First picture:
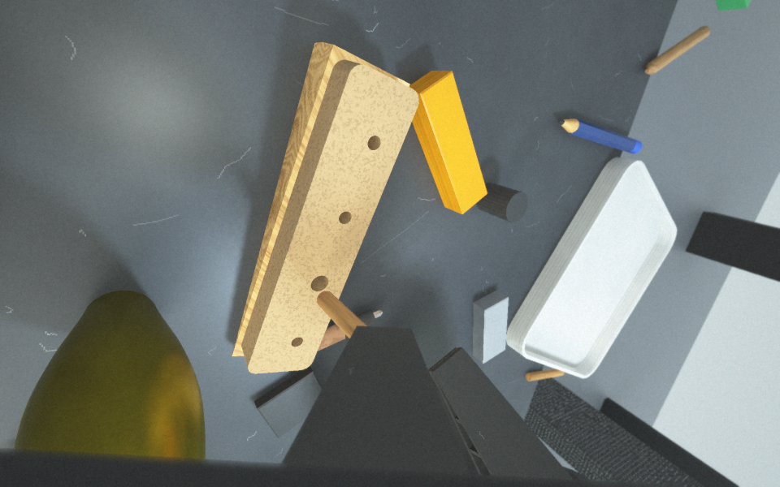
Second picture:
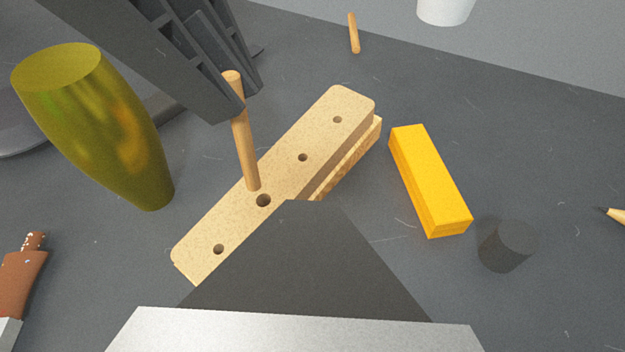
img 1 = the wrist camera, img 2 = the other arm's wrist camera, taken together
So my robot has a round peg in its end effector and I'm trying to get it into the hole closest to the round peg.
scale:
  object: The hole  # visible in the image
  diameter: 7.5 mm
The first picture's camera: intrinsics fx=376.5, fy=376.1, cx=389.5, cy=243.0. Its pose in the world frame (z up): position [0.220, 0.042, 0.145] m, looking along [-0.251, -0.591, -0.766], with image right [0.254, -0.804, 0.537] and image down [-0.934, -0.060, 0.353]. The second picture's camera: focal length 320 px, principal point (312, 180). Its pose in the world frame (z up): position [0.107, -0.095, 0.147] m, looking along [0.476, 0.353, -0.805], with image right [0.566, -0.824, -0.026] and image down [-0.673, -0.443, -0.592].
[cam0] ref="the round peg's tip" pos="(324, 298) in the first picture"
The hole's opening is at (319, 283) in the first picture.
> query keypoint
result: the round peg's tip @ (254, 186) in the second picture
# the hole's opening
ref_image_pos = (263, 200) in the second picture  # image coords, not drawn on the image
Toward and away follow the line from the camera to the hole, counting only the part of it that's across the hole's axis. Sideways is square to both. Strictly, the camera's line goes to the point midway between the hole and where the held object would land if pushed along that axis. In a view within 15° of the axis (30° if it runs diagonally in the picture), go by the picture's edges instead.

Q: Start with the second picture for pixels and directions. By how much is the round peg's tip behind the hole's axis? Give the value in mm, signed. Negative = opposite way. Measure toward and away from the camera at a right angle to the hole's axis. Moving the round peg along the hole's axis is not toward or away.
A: 2.0

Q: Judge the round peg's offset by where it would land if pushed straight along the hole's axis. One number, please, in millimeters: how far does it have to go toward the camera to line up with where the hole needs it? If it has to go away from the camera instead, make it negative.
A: +2.0 mm

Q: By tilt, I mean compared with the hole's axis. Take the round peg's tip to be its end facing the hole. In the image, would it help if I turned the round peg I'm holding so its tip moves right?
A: Yes

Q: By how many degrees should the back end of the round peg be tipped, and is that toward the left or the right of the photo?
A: 11°, toward the left.

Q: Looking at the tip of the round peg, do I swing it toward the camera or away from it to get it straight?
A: Away

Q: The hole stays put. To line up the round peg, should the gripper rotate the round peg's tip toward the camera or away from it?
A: Rotate the tip 8° away from the camera.

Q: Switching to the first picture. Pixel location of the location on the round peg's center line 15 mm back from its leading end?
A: (340, 314)

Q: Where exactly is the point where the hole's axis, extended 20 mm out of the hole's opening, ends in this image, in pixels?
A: (339, 313)

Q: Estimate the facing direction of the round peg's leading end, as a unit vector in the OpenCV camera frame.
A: [-0.52, -0.26, 0.82]

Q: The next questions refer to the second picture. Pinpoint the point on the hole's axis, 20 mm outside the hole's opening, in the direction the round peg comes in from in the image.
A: (252, 178)

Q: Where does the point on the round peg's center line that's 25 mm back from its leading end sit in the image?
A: (244, 144)

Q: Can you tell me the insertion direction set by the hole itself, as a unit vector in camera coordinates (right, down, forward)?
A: [0.11, 0.50, 0.86]

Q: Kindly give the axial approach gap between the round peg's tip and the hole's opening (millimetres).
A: 10.6

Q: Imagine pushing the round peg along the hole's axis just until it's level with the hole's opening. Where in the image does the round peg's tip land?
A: (260, 197)

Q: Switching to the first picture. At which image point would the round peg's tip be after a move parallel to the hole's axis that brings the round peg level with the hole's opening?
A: (314, 283)

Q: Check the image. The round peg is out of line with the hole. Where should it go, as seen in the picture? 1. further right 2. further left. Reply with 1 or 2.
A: 1

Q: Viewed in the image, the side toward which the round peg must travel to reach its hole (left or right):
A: Right

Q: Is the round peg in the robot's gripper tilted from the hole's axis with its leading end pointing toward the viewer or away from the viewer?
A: away

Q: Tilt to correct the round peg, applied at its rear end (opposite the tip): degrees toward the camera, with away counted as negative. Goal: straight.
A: -11°
